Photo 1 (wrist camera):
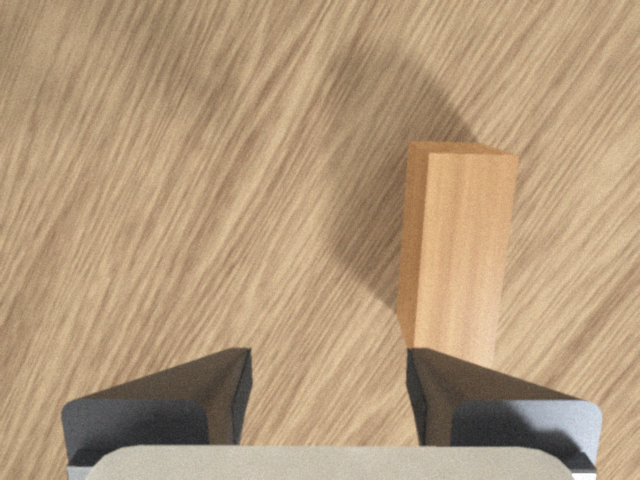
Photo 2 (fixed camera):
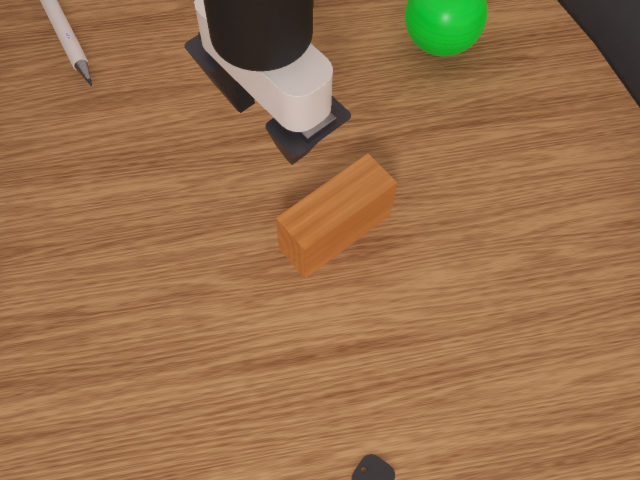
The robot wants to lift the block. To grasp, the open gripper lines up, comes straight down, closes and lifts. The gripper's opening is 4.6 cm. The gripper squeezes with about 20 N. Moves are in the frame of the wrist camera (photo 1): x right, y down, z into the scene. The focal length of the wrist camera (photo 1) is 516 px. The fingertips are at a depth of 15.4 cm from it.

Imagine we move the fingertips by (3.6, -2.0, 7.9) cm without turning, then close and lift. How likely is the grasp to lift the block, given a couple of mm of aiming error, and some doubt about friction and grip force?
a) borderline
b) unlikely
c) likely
b

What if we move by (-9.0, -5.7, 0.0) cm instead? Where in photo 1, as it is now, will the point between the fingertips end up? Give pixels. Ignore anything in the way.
(29, 176)

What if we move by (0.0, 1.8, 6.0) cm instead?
(326, 374)

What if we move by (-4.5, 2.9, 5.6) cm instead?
(215, 403)

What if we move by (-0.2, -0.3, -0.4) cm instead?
(323, 358)
